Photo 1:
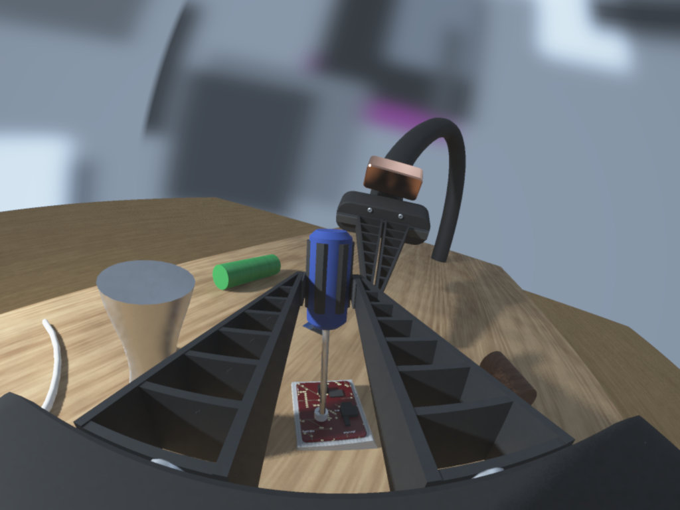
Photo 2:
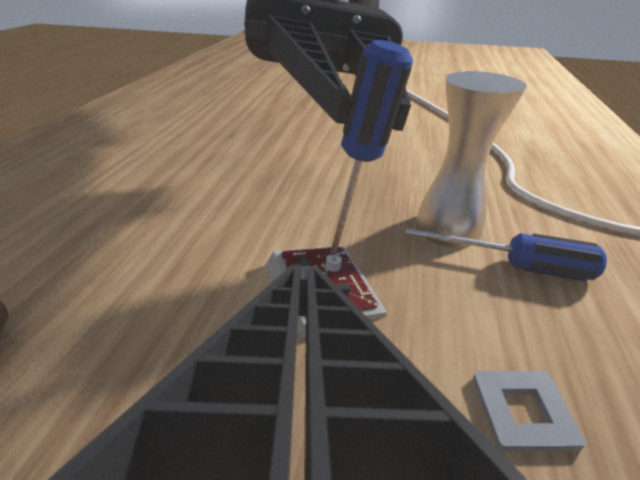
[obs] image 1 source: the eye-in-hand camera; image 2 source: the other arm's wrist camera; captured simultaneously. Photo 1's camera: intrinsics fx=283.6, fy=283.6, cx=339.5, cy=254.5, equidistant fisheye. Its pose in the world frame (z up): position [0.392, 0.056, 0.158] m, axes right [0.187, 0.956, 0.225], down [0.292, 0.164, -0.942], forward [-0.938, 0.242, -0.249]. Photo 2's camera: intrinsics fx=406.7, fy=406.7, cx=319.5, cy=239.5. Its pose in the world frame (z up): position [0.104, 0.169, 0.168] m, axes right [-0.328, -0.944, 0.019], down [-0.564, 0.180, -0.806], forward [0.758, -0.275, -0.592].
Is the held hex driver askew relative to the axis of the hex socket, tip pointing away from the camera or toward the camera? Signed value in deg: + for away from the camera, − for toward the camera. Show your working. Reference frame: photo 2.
If it were straight, the held hex driver would be seen about 55° from end-on
It's seen about 51° from end-on
Its rear end leans 55 - 51 = 4° toward the camera, so its tip points away from the camera
=> 4

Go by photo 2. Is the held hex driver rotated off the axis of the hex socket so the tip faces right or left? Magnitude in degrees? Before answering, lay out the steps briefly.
Tip at (332, 253)
50 mm back along its center line: (353, 178)
If it were straight, that would be at (349, 173)
The difference has a component of 5.0 px right
At about 2.01 px/mm, that's 5.0 / 2.01 = 2.5 mm
Its rear end leans asin(2.5 / 50) = 3° that way, so its tip points left
=> left, 3°

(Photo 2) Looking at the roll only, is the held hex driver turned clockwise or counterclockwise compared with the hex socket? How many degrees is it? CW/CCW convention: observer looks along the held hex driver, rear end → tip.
Hard to tell from this view: probably between 51° clockwise and 1° counterclockwise. A closer look or another angle would help.

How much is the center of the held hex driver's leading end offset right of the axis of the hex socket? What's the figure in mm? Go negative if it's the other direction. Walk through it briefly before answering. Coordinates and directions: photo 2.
Tip at (332, 253), hex socket at (334, 258)
Gap along the axis ≈ 1.5 mm
Pushed straight in, it lands at (332, 255)
Its miss has a component of 2.7 px left
Scale that way ≈ 1.76 px/mm
Offset = 2.7 / 1.76 = 1.5 mm
=> -1.5

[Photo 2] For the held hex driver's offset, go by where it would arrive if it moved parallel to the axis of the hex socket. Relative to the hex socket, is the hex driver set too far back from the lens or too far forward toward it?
Too far back from the lens, 2.6 mm.

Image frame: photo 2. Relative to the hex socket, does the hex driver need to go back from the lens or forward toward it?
Forward toward the lens, 2.6 mm.
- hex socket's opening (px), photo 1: (321, 411)
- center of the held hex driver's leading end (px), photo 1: (322, 413)
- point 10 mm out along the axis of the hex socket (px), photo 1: (322, 400)
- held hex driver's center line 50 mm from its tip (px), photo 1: (325, 345)
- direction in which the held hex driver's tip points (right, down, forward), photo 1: [-0.06, 0.98, 0.19]
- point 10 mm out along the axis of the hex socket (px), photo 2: (337, 244)
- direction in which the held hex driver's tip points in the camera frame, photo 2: [-0.19, 0.77, 0.61]
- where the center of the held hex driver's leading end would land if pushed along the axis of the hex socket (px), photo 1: (322, 414)

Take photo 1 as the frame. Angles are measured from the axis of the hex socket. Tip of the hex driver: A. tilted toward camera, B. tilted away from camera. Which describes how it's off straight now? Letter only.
A
